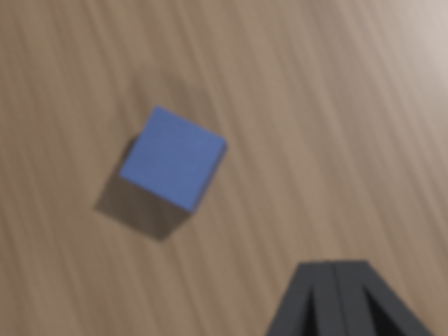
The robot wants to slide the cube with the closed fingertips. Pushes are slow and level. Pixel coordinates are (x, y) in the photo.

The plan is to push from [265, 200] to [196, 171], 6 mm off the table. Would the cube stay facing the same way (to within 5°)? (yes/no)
yes

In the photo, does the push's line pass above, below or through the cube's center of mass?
Through it

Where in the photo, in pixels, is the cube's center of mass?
[176, 161]
